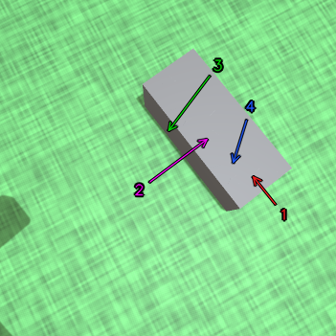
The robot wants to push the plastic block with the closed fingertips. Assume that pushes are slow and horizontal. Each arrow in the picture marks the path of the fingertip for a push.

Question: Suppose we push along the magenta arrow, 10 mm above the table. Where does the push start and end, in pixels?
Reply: From (149, 181) to (206, 139)

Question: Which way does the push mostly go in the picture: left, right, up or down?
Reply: right

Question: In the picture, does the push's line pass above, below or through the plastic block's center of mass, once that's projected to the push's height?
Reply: Through it

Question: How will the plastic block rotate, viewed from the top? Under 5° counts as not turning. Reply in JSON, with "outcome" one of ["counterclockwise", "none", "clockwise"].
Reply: {"outcome": "none"}
